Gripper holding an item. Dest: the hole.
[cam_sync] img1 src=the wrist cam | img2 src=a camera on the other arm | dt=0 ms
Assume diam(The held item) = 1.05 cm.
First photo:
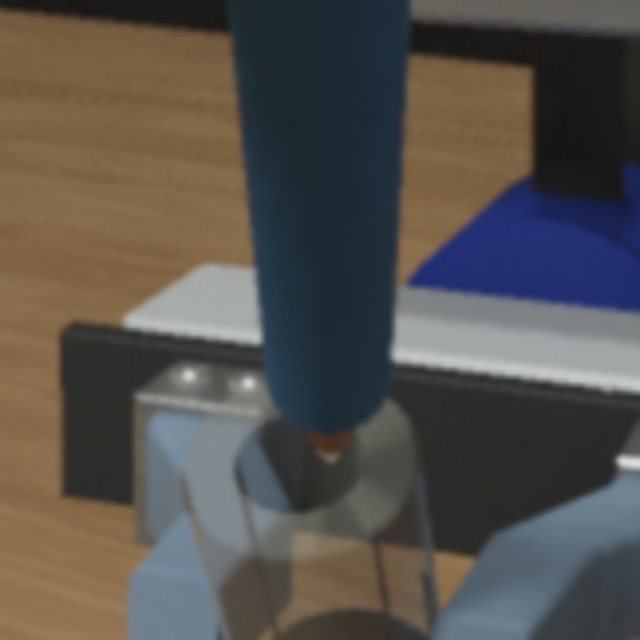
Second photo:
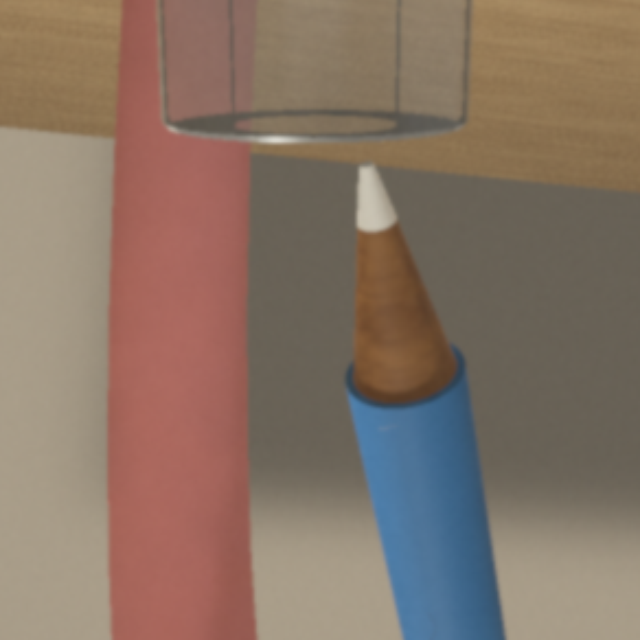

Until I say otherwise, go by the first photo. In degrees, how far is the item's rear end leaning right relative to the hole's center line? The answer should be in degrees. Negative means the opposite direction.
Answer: +3
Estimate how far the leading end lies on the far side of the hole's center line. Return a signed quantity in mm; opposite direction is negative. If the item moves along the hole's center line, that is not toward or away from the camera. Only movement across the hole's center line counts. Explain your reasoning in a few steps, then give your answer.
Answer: The first photo: leading end at [330, 457], hole at [299, 462]
The second photo: leading end at [366, 164], hole at [315, 124]
Let g be the gap along the axis, d the offset away from the first photo's camera, and s the offset to the right in the first photo
s ≈ 3.0 mm
In the first photo it looks -0.1 mm out along the axis: 0.65 g + 0.76 d - 0.01 s = -0.1
In the second photo it looks 3.0 mm out along the axis: 0.99 g + 0.1 d + 0.04 s = 3.0
Solving: g = 3.2 mm, d = -2.8 mm
Answer: -2.8
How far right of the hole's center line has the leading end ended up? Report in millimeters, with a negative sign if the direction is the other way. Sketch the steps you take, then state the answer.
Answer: Leading end at [330, 457], hole at [299, 462]
Gap along the axis ≈ 3.2 mm
Pushed straight in, it lands at [334, 478]
Its miss has a component of 32.0 px right
Scale that way ≈ 10.71 px/mm
Offset = 32.0 / 10.71 = 3.0 mm
Answer: +3.0
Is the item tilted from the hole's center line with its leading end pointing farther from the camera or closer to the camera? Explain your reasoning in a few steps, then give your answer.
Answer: Leading end at [330, 457]
50 mm back along its center line: [324, 209]
If it were straight, that would be at [250, 17]
The difference has a component of 166.4 px closer to the camera
At about 9.51 px/mm, that's 166.4 / 9.51 = 17.5 mm
Its rear end leans asin(17.5 / 50) = 20° that way, so its leading end points farther from the camera
Answer: Farther
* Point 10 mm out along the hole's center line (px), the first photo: [284, 391]
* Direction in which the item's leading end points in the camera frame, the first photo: [0.03, 0.26, 0.97]
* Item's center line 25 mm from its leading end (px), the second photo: [413, 417]
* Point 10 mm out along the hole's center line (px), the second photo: [315, 256]
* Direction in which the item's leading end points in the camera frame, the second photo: [-0.19, -0.79, -0.58]
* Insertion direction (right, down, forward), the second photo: [0.00, -0.95, -0.32]
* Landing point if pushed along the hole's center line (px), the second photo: [366, 122]
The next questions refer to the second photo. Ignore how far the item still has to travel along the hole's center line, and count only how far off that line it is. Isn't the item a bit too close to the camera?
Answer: No
